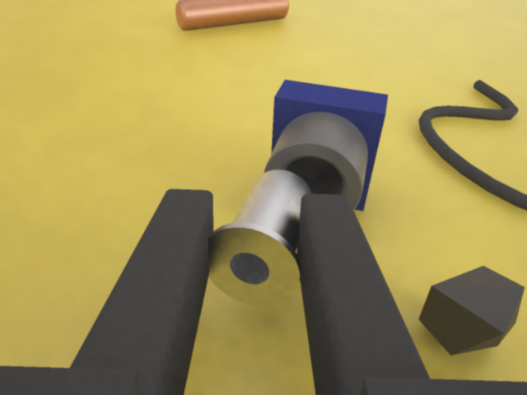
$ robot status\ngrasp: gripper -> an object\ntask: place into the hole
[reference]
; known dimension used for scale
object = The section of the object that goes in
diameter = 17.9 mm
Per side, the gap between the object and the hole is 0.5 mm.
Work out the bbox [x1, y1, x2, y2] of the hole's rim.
[281, 159, 342, 210]
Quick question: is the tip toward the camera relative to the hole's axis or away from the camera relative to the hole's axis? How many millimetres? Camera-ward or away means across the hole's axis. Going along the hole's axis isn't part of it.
away, 2.0 mm
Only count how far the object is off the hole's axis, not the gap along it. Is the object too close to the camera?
No.
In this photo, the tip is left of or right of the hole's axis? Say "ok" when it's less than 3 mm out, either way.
left
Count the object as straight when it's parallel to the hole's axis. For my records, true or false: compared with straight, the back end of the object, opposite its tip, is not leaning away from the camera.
True
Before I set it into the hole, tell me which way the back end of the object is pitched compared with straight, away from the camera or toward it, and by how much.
Toward the camera by 4°
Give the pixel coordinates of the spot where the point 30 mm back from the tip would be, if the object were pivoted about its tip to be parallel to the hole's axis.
(253, 268)
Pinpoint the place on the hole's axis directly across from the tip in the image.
(307, 199)
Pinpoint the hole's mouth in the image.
(311, 186)
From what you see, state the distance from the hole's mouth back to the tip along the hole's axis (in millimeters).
6.8 mm
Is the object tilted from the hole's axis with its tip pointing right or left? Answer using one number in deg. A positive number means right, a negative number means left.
1
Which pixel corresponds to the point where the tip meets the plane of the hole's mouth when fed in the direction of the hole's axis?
(287, 183)
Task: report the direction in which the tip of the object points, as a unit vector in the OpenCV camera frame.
[0.27, -0.53, 0.80]
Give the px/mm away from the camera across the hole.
2.7
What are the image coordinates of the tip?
(282, 196)
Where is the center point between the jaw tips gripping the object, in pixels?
(256, 226)
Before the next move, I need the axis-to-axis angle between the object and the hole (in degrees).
4°
